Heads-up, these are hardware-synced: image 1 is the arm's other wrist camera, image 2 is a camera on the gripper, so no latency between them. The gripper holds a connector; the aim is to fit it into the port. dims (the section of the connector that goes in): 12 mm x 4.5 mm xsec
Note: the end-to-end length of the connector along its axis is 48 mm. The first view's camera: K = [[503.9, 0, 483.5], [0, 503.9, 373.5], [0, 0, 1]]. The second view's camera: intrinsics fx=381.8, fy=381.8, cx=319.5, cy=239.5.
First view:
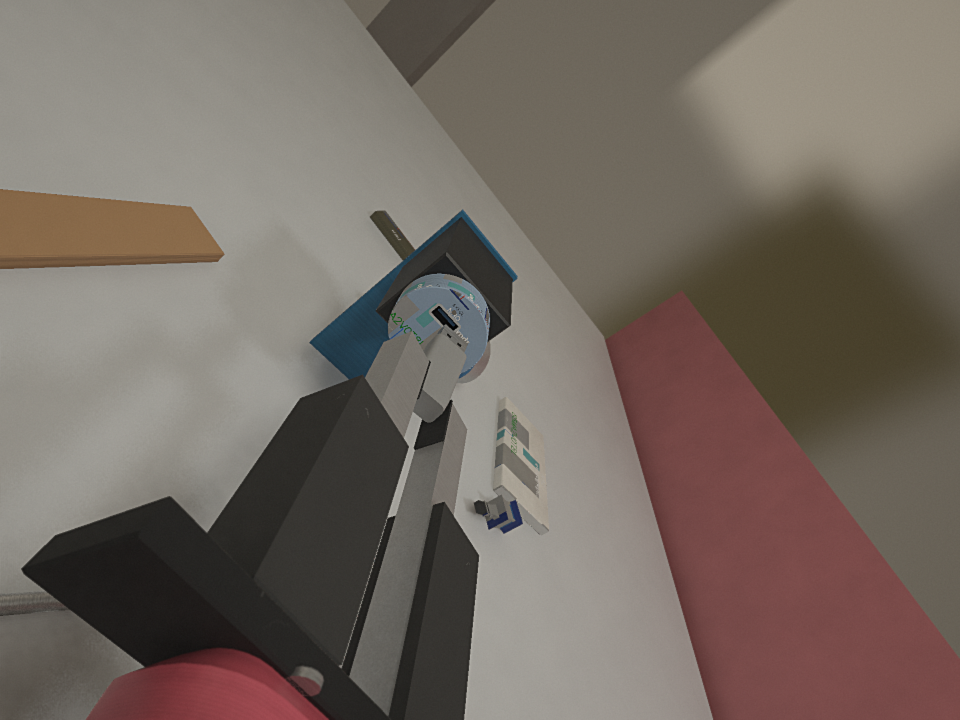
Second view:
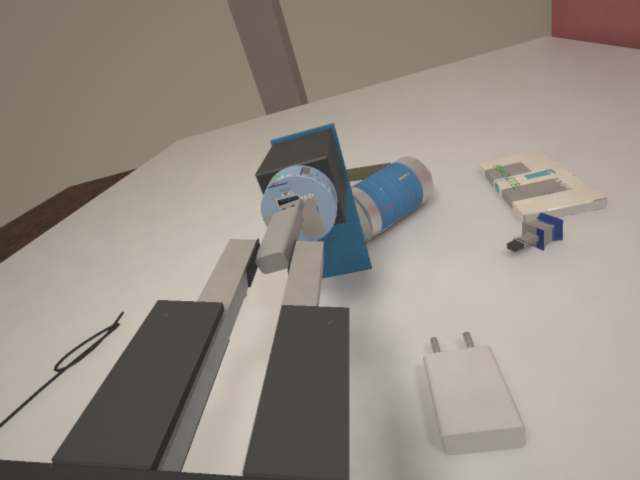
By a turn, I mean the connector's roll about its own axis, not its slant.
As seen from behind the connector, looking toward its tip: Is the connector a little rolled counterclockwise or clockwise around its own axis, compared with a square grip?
Counterclockwise

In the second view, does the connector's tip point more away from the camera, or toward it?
Away

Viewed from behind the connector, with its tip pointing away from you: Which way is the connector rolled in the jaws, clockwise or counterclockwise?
Counterclockwise

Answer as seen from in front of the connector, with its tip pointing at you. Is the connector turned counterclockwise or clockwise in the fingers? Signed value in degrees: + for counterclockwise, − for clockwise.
-24
